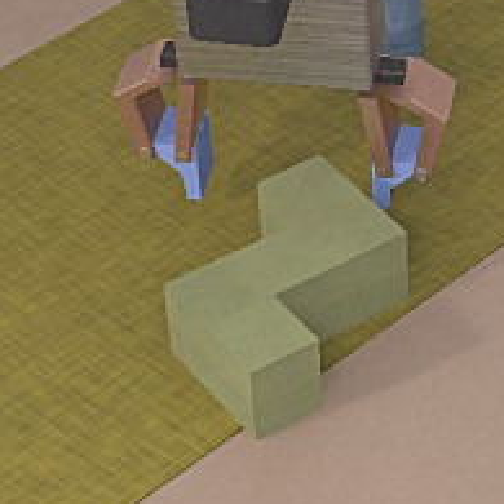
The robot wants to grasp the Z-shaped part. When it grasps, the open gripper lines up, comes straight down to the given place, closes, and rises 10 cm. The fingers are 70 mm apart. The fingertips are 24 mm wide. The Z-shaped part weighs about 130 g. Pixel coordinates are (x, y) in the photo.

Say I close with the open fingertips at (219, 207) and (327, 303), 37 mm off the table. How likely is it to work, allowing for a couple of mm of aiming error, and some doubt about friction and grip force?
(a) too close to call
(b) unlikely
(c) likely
b
